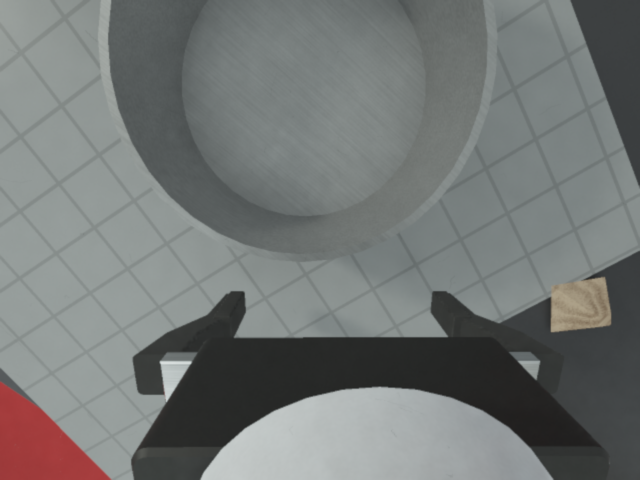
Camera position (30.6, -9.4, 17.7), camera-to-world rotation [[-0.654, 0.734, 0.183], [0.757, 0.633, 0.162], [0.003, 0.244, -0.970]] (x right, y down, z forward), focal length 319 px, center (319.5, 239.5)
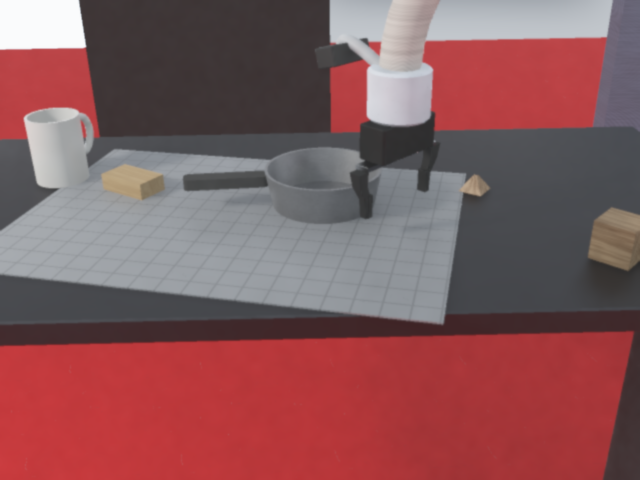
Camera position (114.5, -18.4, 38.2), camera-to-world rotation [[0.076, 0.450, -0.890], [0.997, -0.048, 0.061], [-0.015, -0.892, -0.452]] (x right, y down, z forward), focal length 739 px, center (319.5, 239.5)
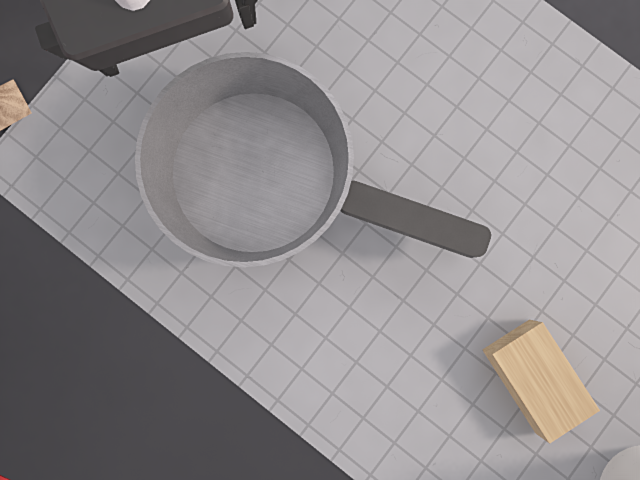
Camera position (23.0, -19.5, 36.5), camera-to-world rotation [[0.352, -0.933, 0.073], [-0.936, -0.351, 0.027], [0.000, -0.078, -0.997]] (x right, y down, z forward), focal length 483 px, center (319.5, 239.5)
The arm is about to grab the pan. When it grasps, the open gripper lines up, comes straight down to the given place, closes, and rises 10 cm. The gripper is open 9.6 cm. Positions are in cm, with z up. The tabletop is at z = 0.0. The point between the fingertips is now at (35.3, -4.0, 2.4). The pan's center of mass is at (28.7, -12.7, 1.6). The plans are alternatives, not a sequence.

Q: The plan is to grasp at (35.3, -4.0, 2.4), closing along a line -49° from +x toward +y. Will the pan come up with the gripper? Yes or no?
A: No

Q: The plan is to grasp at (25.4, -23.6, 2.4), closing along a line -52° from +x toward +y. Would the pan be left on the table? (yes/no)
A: yes

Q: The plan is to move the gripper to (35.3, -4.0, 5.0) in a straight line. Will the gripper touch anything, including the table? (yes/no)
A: no
